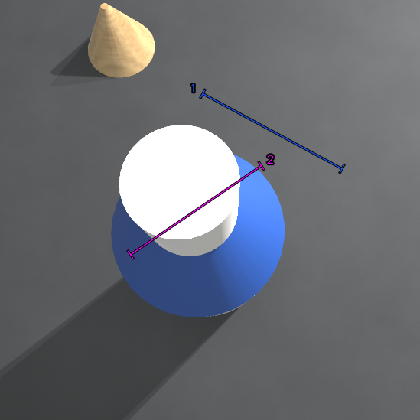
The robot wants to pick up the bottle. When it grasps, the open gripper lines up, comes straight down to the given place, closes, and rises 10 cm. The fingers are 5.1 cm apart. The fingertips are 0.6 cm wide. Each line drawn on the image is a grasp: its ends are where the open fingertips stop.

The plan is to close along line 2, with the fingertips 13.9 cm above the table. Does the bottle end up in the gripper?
Yes
